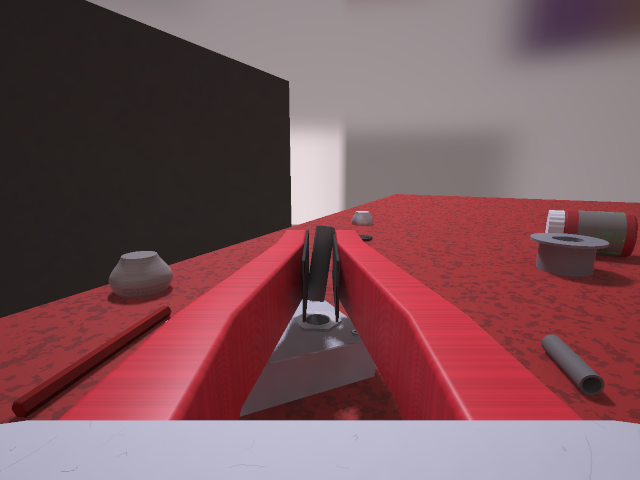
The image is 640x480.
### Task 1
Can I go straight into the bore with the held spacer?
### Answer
Not yet. Tilt the held spacer's top 8 degrees left and 14 degrees to the near side, pivoting on its leading end. Move the held spacer 1.1 mm right and 4.1 mm to the near side. Then slide it straight in.

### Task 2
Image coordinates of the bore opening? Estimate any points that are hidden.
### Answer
(317, 319)

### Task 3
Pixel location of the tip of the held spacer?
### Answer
(314, 299)

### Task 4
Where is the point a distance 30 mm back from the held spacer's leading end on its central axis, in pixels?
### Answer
(324, 230)

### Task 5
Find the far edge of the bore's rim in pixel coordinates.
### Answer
(317, 314)

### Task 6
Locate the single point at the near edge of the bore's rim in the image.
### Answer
(317, 324)

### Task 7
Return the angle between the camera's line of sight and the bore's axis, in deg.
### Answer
66 degrees

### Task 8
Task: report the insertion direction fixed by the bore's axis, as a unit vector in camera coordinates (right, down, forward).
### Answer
[0.00, 0.98, 0.22]

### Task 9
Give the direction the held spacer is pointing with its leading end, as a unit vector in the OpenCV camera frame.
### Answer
[-0.14, 0.99, -0.04]

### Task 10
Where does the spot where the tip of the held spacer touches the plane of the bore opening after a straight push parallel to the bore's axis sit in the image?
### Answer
(314, 315)

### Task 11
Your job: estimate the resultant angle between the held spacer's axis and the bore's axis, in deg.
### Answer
17 degrees
